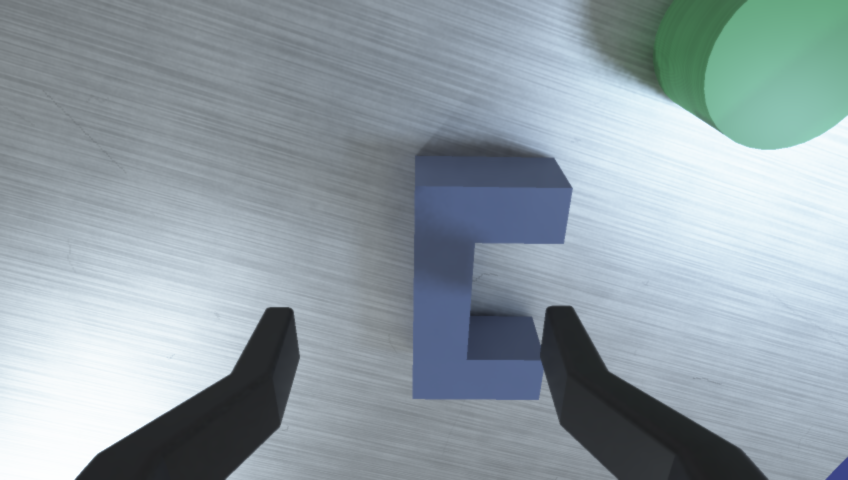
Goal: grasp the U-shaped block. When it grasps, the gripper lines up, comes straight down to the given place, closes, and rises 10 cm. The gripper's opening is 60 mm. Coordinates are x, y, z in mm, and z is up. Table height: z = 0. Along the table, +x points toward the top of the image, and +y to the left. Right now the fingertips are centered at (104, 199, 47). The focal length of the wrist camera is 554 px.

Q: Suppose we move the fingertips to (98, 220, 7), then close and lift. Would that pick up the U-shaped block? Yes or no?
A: No

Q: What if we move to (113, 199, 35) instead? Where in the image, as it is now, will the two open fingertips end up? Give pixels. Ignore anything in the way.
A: (301, 276) and (537, 275)
